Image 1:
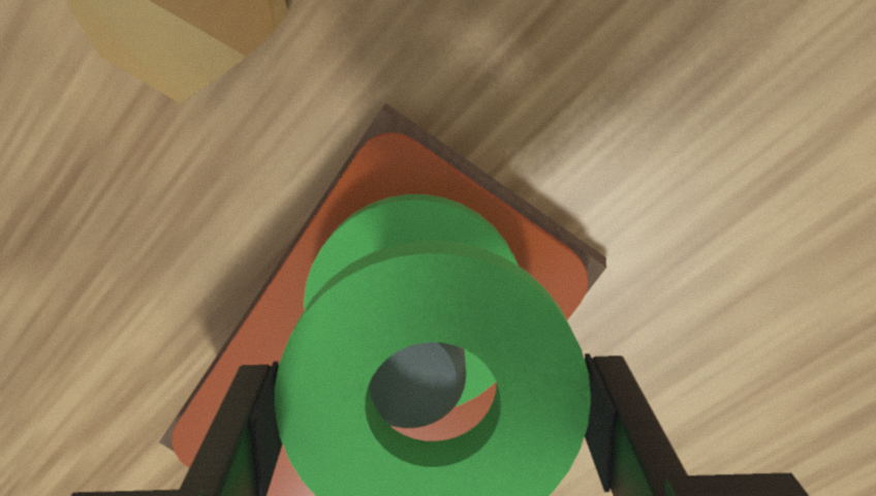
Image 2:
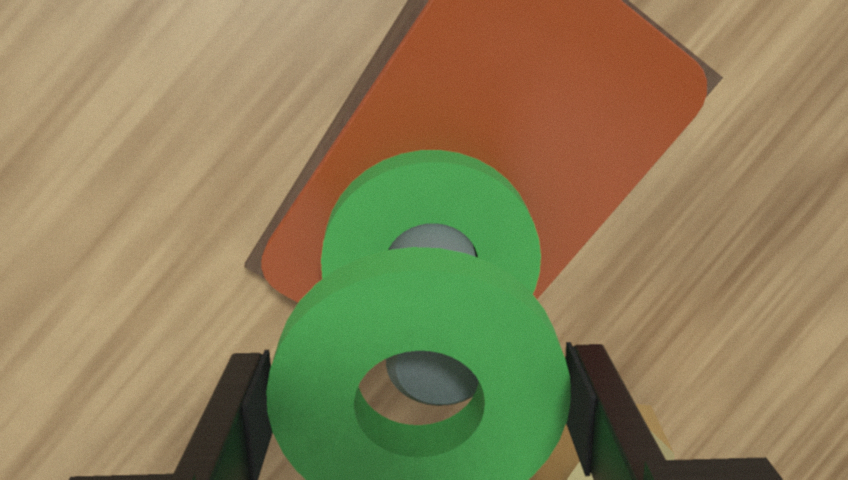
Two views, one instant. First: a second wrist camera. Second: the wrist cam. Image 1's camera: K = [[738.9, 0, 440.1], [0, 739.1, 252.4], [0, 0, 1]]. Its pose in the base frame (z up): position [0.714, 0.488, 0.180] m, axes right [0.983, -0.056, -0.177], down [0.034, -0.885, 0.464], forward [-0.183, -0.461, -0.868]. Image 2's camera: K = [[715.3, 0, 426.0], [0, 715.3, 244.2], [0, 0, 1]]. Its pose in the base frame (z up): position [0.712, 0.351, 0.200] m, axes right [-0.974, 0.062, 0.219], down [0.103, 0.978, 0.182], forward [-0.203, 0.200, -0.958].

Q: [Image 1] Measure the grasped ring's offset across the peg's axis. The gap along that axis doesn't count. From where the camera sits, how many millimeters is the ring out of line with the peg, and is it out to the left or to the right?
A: 4.8 mm, to the right

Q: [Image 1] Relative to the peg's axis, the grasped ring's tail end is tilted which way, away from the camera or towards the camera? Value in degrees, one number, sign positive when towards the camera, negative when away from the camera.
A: -1

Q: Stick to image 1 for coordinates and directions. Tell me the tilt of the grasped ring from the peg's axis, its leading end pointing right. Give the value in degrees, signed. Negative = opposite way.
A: -1

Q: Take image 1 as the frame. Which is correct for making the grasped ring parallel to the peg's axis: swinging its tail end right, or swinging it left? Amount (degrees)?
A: 1 deg left

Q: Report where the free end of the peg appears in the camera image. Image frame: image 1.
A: (407, 378)

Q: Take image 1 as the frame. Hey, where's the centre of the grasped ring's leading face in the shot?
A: (432, 383)

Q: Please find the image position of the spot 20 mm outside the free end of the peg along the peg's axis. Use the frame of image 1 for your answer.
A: (402, 427)

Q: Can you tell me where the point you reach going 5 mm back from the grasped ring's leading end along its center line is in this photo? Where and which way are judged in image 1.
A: (432, 395)

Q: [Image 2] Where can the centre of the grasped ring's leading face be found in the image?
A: (418, 375)

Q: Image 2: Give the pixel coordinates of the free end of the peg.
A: (442, 366)

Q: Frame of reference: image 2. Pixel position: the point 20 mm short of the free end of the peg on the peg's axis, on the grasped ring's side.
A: (450, 435)

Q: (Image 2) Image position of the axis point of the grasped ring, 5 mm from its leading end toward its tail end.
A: (419, 391)

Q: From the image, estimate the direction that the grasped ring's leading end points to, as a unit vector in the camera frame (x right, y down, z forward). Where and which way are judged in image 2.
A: [-0.03, -0.42, 0.91]

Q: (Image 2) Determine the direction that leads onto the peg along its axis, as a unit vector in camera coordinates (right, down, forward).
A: [-0.04, -0.43, 0.90]

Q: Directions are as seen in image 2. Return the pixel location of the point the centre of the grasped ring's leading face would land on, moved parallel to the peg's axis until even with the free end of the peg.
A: (418, 367)

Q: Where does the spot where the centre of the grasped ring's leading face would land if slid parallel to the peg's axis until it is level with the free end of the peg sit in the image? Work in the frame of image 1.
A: (432, 378)
